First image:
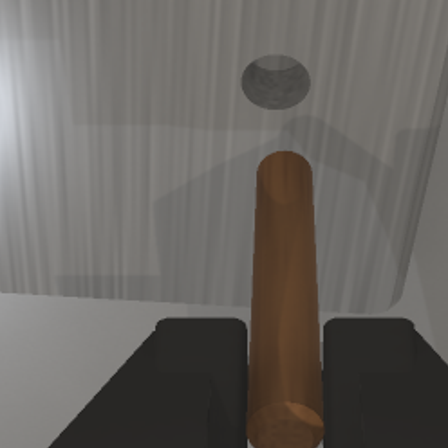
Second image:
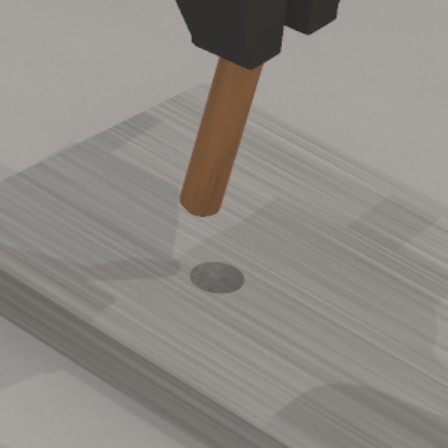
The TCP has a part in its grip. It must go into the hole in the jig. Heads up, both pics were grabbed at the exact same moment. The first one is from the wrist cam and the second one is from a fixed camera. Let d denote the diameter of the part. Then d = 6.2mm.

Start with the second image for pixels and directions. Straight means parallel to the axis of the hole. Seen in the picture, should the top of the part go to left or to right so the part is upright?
left
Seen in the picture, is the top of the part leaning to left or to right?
right
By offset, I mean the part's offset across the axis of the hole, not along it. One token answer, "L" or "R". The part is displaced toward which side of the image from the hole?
L
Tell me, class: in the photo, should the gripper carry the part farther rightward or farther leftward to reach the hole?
It should carry it farther rightward.
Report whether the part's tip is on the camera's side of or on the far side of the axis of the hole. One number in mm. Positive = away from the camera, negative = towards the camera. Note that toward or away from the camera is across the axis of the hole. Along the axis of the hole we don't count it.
1.3
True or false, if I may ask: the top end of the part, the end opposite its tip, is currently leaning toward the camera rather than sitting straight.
True
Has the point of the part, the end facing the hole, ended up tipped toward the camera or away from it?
Away from it
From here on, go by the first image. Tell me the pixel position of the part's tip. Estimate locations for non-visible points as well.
(284, 170)
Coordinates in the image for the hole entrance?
(275, 82)
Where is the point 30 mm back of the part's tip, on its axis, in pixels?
(285, 353)
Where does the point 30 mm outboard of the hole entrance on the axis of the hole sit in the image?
(273, 270)
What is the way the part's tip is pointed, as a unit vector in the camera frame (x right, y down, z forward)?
[0.00, -0.47, 0.88]
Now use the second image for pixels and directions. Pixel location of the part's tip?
(198, 206)
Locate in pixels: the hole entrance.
(217, 277)
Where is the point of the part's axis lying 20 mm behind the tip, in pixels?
(230, 98)
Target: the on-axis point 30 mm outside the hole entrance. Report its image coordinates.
(237, 102)
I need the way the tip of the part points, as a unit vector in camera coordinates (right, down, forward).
[-0.19, 0.76, 0.62]
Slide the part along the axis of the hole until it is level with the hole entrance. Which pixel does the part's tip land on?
(191, 269)
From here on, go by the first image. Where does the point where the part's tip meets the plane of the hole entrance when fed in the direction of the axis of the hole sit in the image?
(284, 109)
